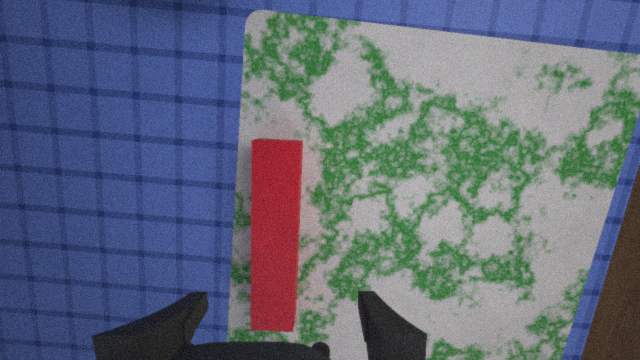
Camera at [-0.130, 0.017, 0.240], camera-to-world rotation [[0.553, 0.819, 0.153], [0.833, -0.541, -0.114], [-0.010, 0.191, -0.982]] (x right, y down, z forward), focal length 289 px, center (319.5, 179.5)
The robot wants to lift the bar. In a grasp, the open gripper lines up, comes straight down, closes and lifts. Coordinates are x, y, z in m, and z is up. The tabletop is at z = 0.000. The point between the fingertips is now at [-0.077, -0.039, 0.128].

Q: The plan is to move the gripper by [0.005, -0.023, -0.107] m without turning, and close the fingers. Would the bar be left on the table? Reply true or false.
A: false

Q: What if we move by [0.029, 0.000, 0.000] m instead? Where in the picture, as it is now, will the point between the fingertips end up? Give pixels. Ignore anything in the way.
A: [320, 349]

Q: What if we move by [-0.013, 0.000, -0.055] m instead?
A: [282, 230]

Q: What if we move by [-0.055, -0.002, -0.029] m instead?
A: [224, 183]

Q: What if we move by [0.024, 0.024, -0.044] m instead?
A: [350, 265]
